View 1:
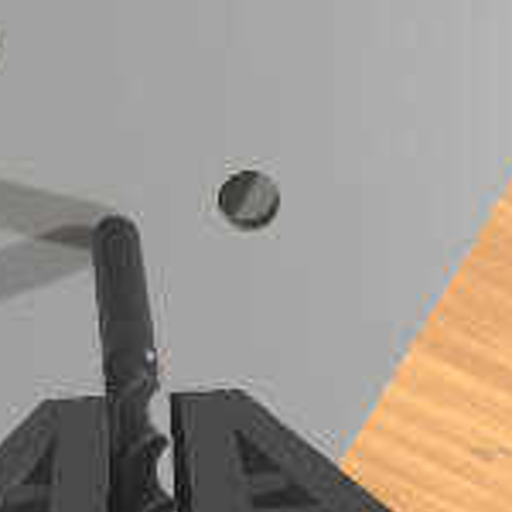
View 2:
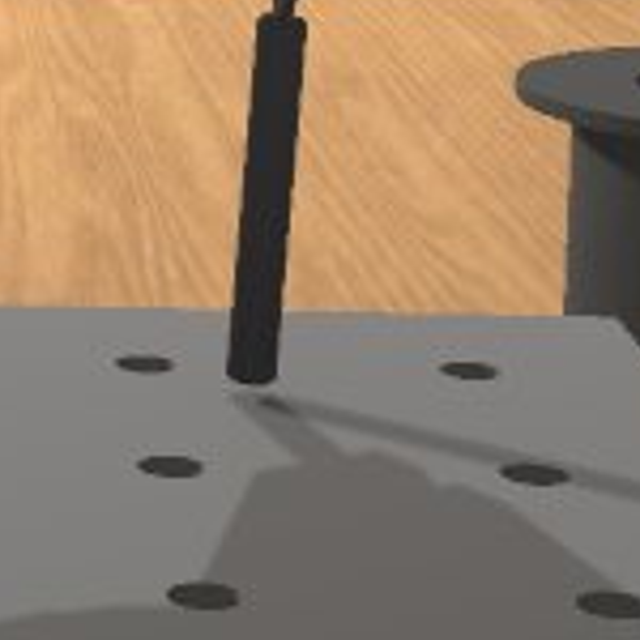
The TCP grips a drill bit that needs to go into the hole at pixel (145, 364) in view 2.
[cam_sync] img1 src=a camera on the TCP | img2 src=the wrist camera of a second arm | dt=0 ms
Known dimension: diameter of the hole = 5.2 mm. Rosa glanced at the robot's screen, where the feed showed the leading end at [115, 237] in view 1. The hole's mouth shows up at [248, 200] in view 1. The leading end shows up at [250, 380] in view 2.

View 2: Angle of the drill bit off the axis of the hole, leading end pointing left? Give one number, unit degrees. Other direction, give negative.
3
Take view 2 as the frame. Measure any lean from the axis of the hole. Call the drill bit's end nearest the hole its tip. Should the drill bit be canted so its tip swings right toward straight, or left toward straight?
Right
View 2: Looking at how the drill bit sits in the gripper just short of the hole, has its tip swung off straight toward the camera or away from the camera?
Its tip has swung 4° toward the camera.
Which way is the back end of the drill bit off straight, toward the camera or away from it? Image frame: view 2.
Away from the camera, by 4°.
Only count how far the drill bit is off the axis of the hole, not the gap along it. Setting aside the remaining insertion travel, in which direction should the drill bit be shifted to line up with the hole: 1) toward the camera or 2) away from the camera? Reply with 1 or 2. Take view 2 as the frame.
2
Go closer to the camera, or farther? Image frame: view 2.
Farther.
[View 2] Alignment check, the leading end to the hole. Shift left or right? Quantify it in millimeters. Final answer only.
Left, 9 mm
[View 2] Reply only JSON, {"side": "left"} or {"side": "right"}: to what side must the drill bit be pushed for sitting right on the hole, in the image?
{"side": "left"}
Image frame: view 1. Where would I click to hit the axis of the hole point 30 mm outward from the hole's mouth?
[275, 297]
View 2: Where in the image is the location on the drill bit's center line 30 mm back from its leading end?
[283, 11]
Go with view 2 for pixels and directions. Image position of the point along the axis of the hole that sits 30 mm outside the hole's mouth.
[154, 9]
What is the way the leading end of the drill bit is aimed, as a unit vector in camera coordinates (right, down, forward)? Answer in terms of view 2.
[-0.08, 1.00, 0.05]
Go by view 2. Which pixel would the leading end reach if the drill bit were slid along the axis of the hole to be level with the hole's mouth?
[250, 395]
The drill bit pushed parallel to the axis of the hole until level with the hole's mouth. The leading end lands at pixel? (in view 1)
[114, 234]
